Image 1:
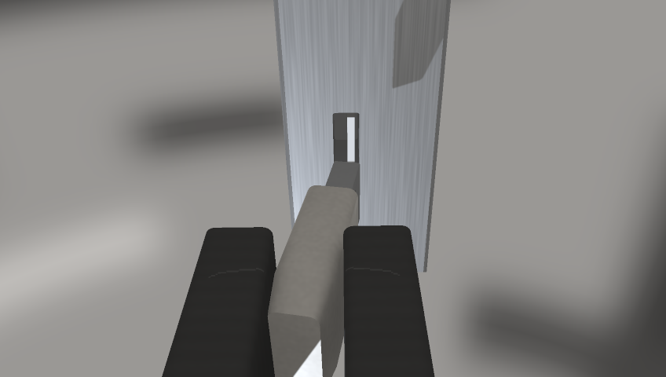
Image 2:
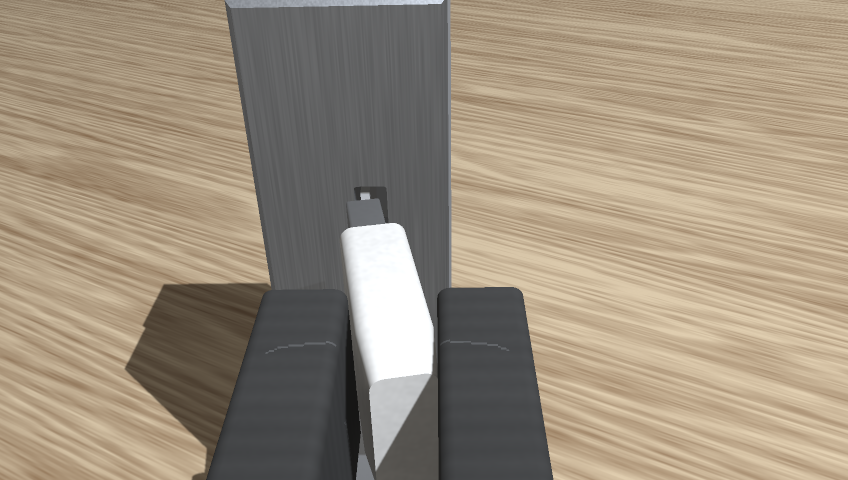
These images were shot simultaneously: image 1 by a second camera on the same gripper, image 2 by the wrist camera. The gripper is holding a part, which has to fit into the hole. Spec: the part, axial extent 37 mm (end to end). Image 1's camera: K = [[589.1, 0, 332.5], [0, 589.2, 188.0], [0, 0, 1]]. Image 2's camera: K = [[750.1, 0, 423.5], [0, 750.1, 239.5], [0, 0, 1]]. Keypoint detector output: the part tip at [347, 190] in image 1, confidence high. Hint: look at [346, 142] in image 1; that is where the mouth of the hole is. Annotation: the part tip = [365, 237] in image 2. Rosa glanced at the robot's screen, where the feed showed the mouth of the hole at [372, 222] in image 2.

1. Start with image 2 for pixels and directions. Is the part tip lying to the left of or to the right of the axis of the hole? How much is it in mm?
left, 0.7 mm

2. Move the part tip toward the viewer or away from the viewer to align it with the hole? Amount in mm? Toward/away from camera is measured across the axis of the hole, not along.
away, 3.7 mm

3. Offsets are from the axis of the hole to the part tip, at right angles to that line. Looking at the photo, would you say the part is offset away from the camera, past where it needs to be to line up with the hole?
No

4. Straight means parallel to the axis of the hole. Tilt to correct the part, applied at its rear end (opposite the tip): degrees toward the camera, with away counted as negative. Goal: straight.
-2°

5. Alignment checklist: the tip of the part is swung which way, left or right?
left

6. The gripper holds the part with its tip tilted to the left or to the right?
The tip is tilted to the left.
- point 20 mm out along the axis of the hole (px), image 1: [347, 205]
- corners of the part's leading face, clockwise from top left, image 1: [334, 160], [360, 162], [360, 218], [335, 216]
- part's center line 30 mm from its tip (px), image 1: [309, 316]
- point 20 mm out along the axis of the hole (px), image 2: [361, 303]
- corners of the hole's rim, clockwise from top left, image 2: [353, 186], [386, 186], [390, 256], [359, 256]
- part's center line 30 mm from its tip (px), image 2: [396, 387]
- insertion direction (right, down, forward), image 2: [0.01, -0.54, 0.84]
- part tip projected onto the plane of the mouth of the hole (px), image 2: [370, 200]
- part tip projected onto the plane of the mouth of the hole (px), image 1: [346, 159]

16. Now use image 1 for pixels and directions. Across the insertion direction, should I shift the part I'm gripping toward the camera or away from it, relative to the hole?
I should shift it toward the camera.

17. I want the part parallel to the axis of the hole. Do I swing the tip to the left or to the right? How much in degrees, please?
left, 11°
